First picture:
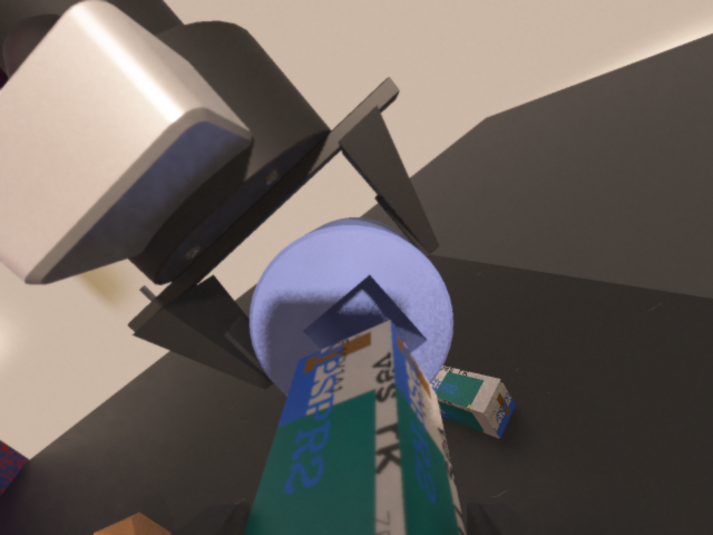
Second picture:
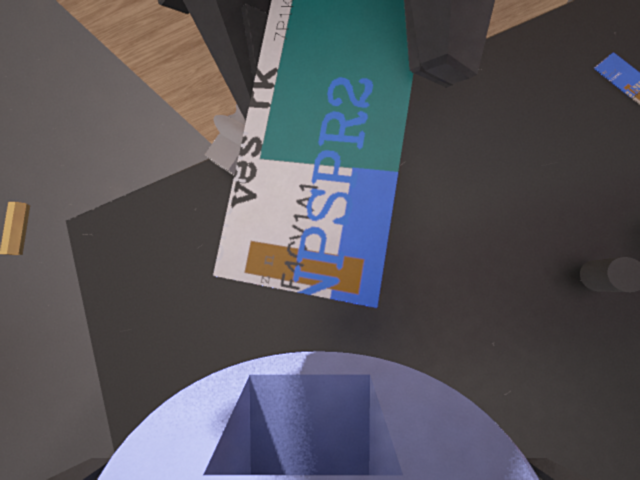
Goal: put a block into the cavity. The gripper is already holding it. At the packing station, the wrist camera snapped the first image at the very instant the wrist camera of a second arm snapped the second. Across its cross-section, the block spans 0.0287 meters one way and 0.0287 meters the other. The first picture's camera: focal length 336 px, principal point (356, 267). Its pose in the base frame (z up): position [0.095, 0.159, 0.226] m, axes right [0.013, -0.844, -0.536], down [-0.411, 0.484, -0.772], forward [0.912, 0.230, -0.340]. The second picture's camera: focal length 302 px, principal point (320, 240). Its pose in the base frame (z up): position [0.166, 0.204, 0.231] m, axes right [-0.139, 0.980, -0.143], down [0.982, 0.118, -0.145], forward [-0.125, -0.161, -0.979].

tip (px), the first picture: (368, 377)
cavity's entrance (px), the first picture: (365, 335)
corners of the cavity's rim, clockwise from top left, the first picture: (302, 330), (369, 274), (427, 339), (360, 392)
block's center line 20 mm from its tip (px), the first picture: (366, 439)
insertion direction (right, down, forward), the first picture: [0.03, -0.19, 0.98]
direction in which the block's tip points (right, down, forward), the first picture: [0.05, -0.42, 0.91]
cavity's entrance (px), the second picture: (307, 412)
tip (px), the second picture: (309, 288)
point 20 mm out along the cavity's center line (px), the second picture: (307, 318)
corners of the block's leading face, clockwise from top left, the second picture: (213, 275), (270, 277), (378, 298), (377, 307)
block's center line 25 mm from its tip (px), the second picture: (329, 176)
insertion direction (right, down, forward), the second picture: [0.00, 1.00, 0.06]
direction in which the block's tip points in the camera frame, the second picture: [-0.17, 0.98, -0.10]
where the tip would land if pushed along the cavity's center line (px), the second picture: (309, 406)
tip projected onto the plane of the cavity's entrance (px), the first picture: (367, 340)

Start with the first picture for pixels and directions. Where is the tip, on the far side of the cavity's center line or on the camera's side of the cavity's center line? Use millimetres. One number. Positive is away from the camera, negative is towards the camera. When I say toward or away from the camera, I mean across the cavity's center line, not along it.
1.9

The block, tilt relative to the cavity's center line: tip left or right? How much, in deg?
1.7° right

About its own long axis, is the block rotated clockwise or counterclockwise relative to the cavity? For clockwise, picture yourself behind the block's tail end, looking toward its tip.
clockwise

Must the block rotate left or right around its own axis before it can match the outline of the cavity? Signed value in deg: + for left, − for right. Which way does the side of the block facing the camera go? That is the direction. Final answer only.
12.2

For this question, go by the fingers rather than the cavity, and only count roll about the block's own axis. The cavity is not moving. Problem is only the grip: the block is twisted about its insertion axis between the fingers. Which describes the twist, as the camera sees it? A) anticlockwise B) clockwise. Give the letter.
A

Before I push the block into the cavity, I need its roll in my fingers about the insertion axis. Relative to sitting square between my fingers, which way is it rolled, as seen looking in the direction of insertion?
Counterclockwise

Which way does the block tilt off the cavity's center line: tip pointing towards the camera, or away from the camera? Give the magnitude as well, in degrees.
13.5° towards

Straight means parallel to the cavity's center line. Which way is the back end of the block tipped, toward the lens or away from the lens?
Away from the lens
